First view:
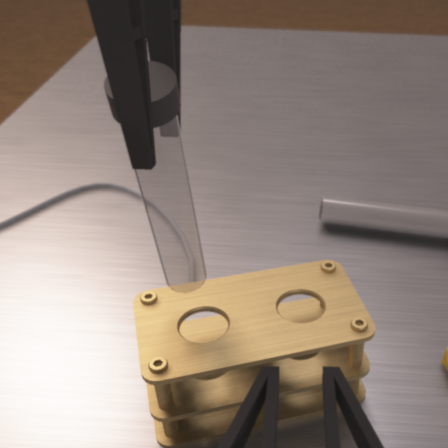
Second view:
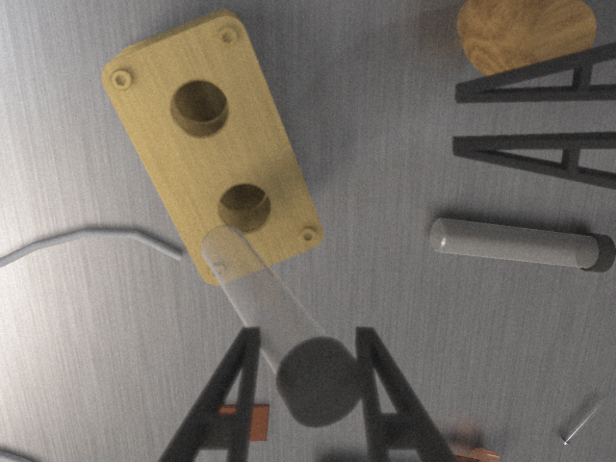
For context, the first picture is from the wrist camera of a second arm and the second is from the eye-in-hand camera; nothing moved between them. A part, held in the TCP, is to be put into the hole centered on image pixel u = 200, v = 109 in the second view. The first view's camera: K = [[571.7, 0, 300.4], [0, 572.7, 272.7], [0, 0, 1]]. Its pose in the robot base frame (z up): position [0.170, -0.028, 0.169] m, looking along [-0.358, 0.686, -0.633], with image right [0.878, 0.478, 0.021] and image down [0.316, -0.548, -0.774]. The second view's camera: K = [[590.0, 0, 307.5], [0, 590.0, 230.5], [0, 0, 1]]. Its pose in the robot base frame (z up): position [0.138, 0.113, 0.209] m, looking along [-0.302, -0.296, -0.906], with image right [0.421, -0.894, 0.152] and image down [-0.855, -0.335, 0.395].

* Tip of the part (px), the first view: (186, 277)
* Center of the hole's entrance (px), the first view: (300, 305)
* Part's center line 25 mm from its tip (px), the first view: (174, 227)
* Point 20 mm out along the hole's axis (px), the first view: (302, 259)
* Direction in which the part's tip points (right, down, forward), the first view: [-0.02, 0.59, 0.80]
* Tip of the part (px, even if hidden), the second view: (222, 244)
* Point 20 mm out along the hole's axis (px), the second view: (199, 125)
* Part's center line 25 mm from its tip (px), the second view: (248, 280)
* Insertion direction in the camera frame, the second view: [-0.15, -0.39, 0.91]
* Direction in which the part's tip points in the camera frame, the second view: [-0.39, -0.35, 0.85]
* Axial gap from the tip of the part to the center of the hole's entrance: 13.1 mm
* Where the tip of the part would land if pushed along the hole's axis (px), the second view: (221, 227)
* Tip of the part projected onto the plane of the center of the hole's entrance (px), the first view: (190, 307)
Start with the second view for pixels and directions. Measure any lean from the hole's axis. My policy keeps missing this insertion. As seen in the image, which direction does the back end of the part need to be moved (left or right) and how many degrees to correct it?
Left, 14 degrees
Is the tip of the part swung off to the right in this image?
No.
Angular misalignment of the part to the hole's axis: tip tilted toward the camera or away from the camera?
Away
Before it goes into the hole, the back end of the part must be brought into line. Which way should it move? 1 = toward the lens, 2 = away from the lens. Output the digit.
2
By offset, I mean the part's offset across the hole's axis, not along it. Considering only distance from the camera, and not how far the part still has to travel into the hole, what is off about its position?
It is too far from the camera
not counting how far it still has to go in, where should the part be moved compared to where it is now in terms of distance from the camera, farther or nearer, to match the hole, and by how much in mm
nearer, 37.4 mm
